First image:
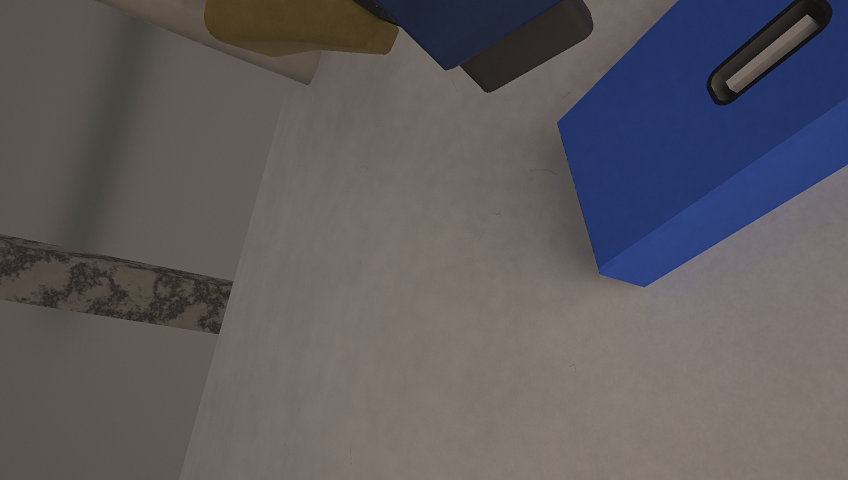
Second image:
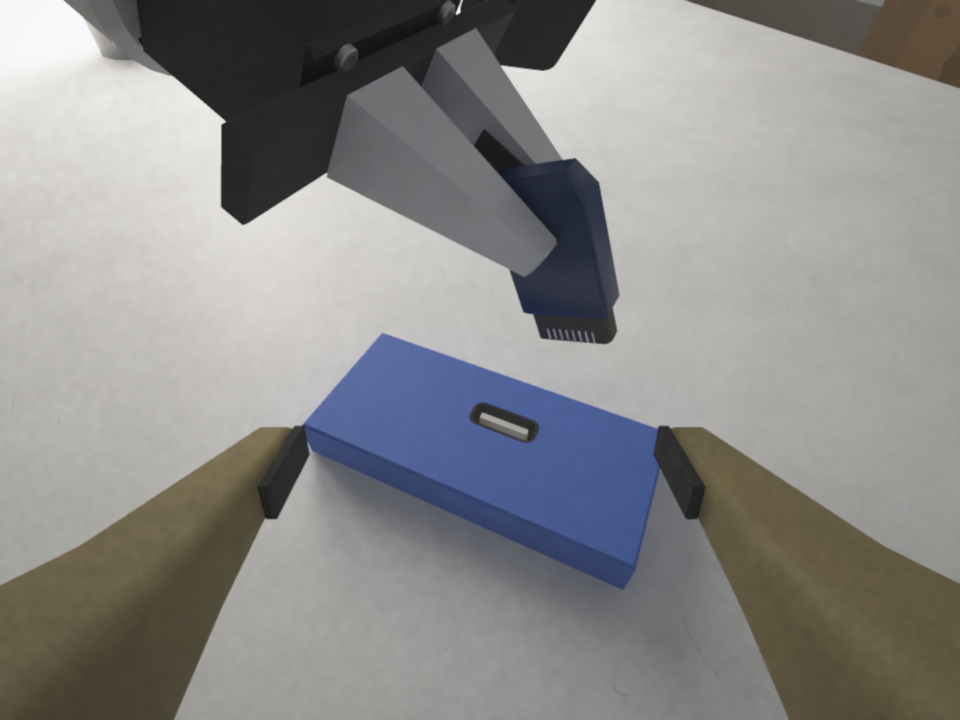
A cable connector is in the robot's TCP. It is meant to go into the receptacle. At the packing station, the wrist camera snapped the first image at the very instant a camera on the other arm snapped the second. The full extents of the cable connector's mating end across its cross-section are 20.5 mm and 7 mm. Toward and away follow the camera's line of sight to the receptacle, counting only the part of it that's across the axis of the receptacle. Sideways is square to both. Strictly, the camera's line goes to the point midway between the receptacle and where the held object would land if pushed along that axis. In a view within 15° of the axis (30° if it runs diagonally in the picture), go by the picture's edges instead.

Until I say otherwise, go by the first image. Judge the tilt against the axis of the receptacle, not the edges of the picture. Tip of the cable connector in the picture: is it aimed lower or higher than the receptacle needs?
lower
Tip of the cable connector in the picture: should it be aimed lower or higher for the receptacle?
higher
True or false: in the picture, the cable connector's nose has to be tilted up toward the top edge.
True
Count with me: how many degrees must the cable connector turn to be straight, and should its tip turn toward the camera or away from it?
8.4 degrees, toward the camera.
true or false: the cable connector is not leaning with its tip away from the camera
false
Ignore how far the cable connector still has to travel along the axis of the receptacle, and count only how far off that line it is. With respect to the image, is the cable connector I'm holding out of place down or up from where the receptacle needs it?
down
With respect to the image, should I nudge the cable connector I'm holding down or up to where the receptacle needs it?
up
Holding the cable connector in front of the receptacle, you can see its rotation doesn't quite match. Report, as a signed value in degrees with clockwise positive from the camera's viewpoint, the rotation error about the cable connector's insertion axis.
+4.6 degrees
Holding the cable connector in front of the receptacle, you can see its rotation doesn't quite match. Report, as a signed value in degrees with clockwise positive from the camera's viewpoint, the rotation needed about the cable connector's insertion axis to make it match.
-4.6 degrees
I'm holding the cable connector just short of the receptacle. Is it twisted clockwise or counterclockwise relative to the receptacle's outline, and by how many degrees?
Clockwise, 4.6 degrees.
